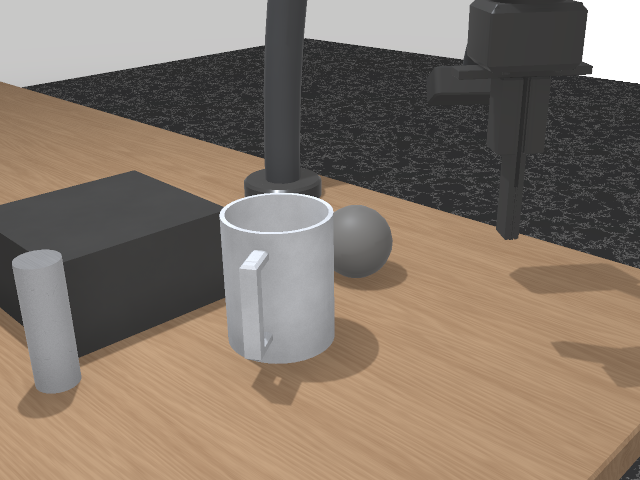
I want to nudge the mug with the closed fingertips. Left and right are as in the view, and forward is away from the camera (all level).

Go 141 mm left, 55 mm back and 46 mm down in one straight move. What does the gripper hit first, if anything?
Nothing
